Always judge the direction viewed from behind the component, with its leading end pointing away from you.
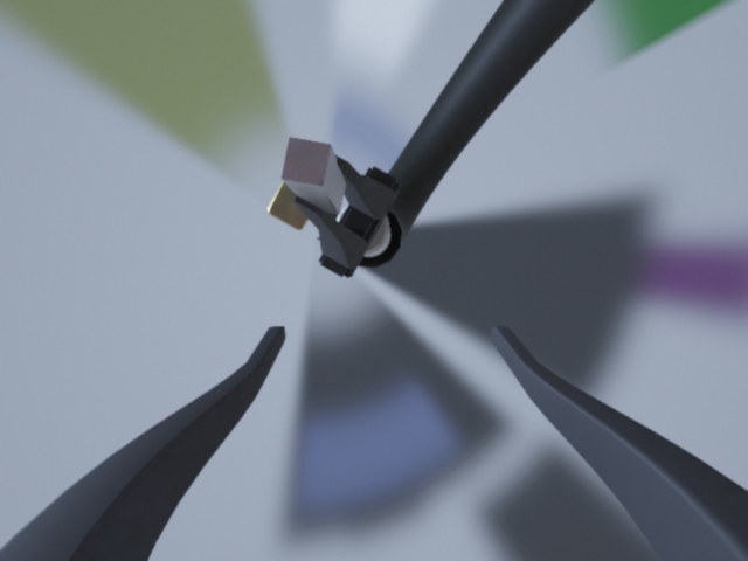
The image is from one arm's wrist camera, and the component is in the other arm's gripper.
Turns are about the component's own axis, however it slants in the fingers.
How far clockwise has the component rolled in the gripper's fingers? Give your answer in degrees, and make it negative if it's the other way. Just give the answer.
19
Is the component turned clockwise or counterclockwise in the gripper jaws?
clockwise
